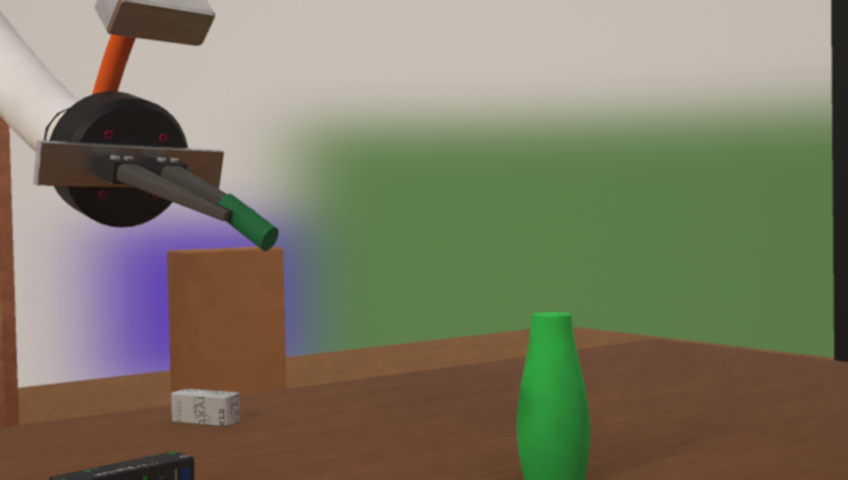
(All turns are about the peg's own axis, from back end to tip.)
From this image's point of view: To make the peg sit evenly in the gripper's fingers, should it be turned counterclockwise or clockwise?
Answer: counterclockwise
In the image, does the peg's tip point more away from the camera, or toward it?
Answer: toward
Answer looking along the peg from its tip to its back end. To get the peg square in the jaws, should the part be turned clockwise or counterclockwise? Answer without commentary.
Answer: counterclockwise
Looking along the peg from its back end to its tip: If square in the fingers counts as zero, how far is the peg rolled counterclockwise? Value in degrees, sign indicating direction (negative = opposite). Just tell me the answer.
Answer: +15
